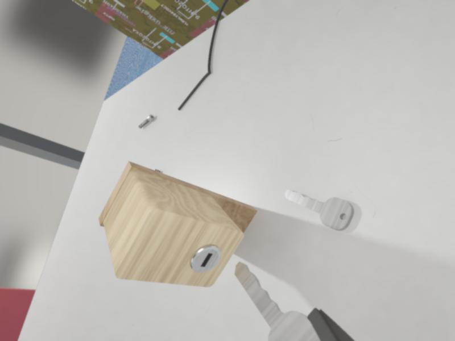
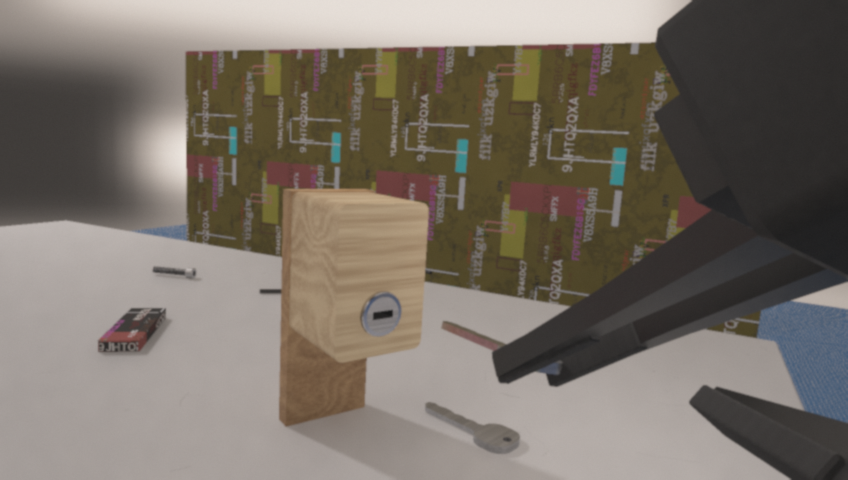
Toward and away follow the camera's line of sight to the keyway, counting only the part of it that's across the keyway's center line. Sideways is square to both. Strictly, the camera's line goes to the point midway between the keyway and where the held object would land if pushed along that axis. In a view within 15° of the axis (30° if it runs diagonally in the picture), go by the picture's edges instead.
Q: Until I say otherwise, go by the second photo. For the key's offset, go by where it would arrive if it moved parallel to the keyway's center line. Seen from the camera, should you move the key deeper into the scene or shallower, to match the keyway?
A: Shallower

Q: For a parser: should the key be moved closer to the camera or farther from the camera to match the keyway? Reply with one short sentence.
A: It should be moved closer to the camera.

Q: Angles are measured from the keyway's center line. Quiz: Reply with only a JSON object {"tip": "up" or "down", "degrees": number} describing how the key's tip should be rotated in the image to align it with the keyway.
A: {"tip": "up", "degrees": 2}

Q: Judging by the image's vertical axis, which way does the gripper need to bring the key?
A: Down

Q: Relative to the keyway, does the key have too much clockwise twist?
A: Yes.
